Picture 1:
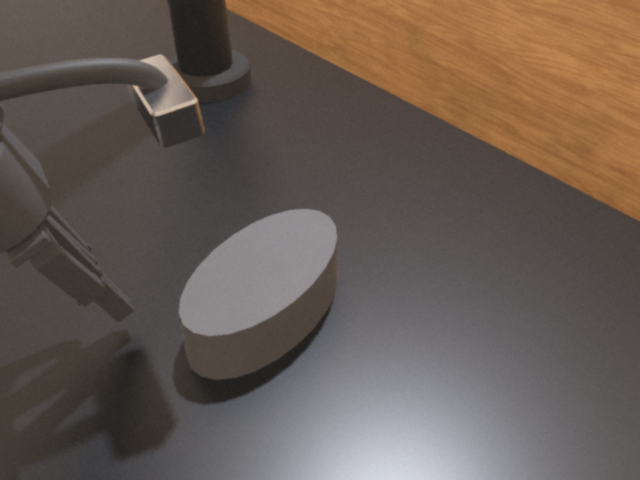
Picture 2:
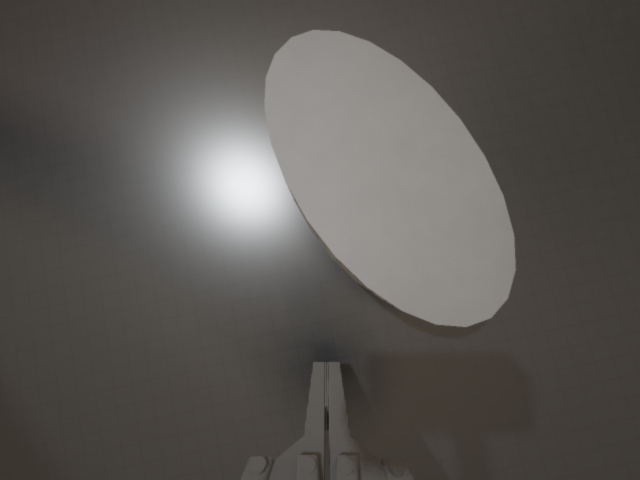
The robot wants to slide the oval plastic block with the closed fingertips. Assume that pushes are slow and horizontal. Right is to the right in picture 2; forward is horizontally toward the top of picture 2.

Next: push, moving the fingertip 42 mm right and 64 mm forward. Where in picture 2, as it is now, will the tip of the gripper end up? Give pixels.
(411, 237)

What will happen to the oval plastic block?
It slides, and turns counterclockwise by about 20° (seen from above).

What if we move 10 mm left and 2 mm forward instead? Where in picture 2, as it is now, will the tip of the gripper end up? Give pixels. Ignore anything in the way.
(305, 369)

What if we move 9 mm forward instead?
(326, 353)
